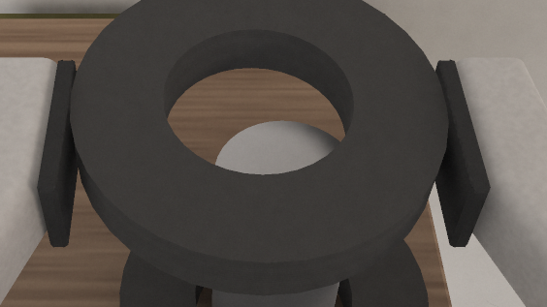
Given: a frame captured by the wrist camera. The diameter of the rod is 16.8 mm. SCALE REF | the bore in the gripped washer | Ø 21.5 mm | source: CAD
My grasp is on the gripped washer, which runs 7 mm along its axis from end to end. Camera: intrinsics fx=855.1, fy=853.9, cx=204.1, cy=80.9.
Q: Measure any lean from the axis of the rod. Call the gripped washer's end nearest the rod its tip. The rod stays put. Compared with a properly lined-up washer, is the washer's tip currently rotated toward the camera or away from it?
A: The tip is rotated 2° away from the camera.

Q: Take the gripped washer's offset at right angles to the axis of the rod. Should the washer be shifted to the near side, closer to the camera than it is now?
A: Yes

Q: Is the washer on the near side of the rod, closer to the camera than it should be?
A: No

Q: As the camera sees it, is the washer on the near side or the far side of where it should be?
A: the far side

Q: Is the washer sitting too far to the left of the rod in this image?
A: Yes

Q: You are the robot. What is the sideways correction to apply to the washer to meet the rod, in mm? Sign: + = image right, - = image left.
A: +4 mm

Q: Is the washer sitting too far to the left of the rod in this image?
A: Yes
